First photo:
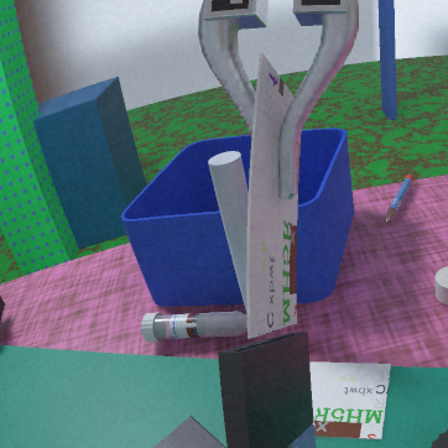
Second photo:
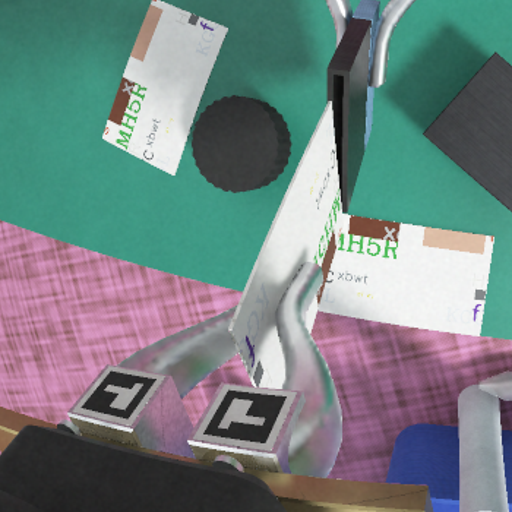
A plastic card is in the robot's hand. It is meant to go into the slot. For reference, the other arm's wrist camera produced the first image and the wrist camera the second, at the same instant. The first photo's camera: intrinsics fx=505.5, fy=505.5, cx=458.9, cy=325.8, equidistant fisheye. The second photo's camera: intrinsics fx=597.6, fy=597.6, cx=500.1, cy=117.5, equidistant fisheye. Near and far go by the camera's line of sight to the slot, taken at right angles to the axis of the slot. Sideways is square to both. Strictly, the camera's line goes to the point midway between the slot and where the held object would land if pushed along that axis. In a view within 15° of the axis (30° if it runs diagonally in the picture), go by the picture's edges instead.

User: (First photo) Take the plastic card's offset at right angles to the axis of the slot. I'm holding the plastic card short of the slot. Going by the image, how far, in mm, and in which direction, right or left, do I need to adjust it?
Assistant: 2.1 mm, left
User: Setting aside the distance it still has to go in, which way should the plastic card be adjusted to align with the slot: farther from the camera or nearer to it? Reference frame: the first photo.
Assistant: Nearer
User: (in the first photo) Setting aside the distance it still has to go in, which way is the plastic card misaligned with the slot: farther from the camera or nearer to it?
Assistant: Farther
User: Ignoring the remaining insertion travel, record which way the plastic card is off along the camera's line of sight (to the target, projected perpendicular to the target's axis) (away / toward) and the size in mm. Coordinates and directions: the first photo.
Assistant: Away, 6.2 mm
